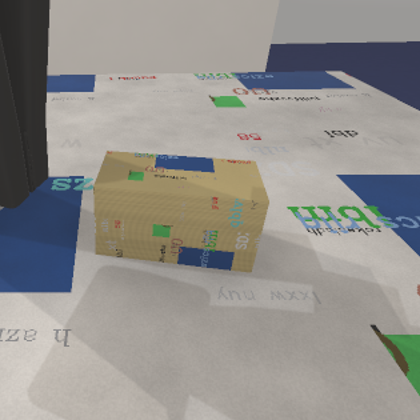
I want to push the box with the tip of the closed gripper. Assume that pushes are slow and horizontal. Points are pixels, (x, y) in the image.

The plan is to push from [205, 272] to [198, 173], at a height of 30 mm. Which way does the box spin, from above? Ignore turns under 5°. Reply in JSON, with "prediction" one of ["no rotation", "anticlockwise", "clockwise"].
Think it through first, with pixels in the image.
In the image, it goes mostly up.
The center of mass is at [174, 208]. Projected to the push's height, it's at [177, 184].
The push's line passes right of the center of mass.
Pushing up, right of the center of mass, turns it counterclockwise.
Answer: {"prediction": "anticlockwise"}
